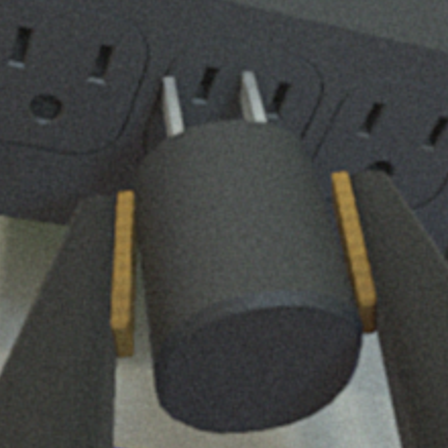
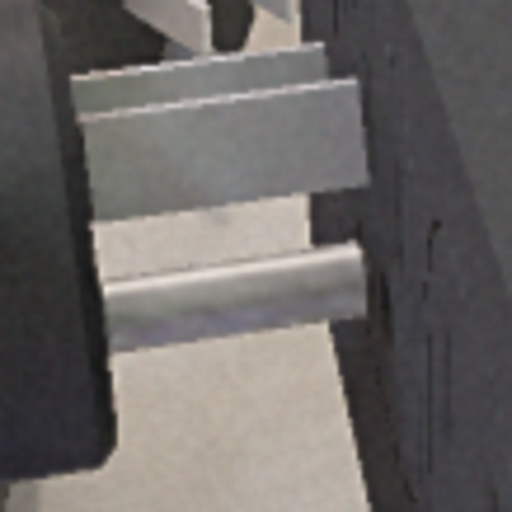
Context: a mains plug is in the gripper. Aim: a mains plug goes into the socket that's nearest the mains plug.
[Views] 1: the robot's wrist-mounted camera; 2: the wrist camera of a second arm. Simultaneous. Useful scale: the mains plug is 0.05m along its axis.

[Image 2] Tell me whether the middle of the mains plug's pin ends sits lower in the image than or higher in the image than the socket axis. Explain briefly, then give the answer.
Tip at [358, 189], socket at [385, 235]
Gap along the axis ≈ 1.0 mm
Pushed straight in, it lands at [374, 187]
Its miss has a component of 48.4 px toward the top of the picture
Scale that way ≈ 16.05 px/mm
Offset = 48.4 / 16.05 = 3.0 mm
Answer: higher
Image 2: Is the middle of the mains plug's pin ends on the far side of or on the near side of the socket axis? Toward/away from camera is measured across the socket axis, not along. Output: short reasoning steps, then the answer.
Image 2: tip at [358, 189], socket at [385, 235]
Image 1: tip at [206, 112], socket at [232, 116]
Let g be the gap along the axis, d the offset away from image 2's camera, and s the offset downward in image 2
s ≈ -3.0 mm
In image 2 it looks 1.4 mm out along the axis: 0.99 g + 0.11 d = 1.4
In image 1 it looks -4.1 mm across the axis (right is positive): -1.0 d + 0.08 s = -4.1
Solving: g = 1.0 mm, d = 3.9 mm
Answer: far side
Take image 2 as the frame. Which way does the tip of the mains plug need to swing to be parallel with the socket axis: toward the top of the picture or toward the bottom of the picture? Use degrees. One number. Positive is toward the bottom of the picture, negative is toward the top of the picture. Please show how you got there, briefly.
Tip at [358, 189]
20 mm back along its center line: [42, 234]
If it were straight, that would be at [40, 217]
The difference has a component of 17.3 px toward the bottom of the picture
At about 16.08 px/mm, that's 17.3 / 16.08 = 1.1 mm
Its rear end leans asin(1.1 / 20) = 3° that way, so its tip points toward the top of the picture
Answer: +3
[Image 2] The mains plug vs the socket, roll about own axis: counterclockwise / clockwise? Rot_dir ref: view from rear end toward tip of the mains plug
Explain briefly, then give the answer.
Across its tip, its midline runs from [344, 62] to [371, 312]
Matched to the socket, that would run from [351, 74] to [364, 297]
So it's rolled about 17° counterclockwise
Answer: counterclockwise
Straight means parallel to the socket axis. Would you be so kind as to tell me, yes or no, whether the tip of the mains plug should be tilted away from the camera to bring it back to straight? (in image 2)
No
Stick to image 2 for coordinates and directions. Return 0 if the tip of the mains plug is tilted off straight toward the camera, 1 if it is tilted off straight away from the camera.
1
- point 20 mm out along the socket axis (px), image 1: [246, 200]
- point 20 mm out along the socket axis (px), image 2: [59, 265]
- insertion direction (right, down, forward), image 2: [0.99, -0.09, 0.09]
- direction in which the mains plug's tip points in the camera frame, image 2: [0.98, -0.14, 0.13]
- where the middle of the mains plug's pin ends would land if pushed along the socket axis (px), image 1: [205, 108]
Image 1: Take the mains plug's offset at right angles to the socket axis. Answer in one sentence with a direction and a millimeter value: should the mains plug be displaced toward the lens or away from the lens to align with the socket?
It should be displaced 2.6 mm away from the lens.
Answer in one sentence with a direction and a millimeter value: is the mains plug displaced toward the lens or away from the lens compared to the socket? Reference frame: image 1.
It is displaced 2.6 mm toward the lens.
